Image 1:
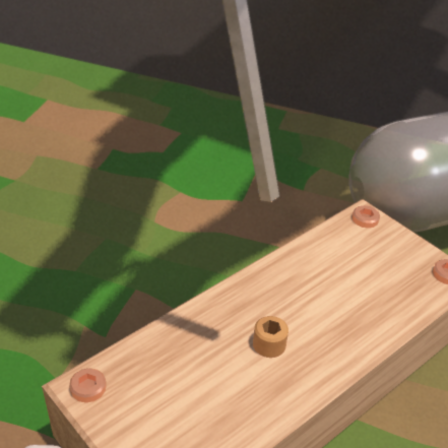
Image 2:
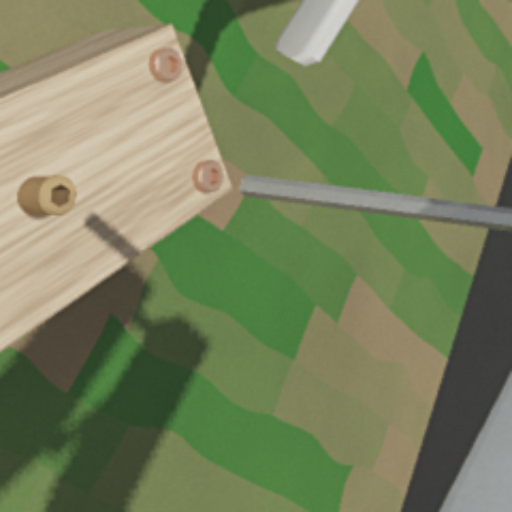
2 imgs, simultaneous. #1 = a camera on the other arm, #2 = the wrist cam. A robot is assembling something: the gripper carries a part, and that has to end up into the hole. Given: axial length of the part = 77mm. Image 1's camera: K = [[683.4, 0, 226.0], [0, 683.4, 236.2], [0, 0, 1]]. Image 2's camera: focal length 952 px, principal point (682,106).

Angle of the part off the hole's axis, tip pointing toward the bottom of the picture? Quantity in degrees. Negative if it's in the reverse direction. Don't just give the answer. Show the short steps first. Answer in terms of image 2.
Tip at (245,185)
30 mm back along its center line: (453,212)
If it were straight, that would be at (434,181)
The difference has a component of 31.4 px toward the bottom of the picture
At about 7.6 px/mm, that's 31.4 / 7.6 = 4.1 mm
Its rear end leans asin(4.1 / 30) = 8° that way, so its tip points toward the top of the picture
Answer: -8
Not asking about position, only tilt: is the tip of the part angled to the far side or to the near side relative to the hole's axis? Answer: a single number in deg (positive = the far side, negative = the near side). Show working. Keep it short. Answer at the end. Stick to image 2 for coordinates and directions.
If it were straight, the part would be seen about 48° from end-on
It's seen about 60° from end-on
Its rear end leans 60 - 48 = 12° to the far side, so its tip points to the near side
Answer: -12
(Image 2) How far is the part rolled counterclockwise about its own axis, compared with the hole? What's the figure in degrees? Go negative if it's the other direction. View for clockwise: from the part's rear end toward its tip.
-2
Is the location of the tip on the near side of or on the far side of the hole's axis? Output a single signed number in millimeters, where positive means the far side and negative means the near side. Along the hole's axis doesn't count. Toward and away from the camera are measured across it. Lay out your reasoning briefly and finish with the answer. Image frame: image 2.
Image 2: tip at (245,185), hole at (60,195)
Image 1: tip at (269,196), hole at (271,327)
Let g be the gap along the axis, d the offset away from image 2's camera, and s the offset downward in image 2
s ≈ -0.9 mm
In image 2 it looks 21.4 mm out along the axis: 0.64 g + 0.77 d = 21.4
In image 1 it looks 17.9 mm out along the axis: 0.66 g - 0.28 d + 0.7 s = 17.9
Solving: g = 29.5 mm, d = 3.3 mm
Answer: 3.3
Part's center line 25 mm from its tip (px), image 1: (238,22)
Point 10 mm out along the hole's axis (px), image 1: (277,286)
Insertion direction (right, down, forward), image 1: [-0.04, 0.74, 0.67]
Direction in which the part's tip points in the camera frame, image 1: [0.18, 0.79, 0.59]
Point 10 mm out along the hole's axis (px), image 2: (113,194)
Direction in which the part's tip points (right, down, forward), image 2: [-0.99, -0.11, 0.11]
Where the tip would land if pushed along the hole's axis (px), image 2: (81,188)
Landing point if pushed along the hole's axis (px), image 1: (254,334)
